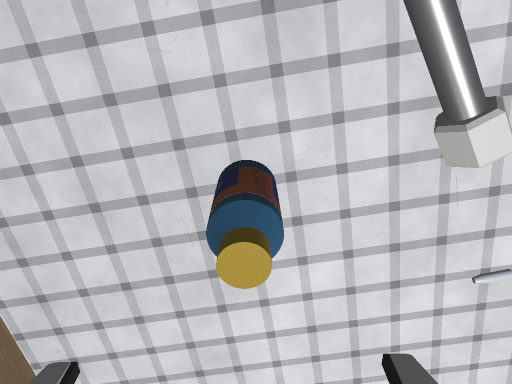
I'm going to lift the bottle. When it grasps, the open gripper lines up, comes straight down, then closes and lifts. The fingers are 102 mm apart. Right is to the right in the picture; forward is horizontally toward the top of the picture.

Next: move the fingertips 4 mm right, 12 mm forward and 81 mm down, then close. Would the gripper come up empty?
Yes.

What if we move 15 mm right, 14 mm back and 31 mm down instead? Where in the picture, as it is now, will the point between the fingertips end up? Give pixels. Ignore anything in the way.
(270, 324)

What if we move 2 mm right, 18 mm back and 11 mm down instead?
(239, 370)

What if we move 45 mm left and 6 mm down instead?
(103, 348)
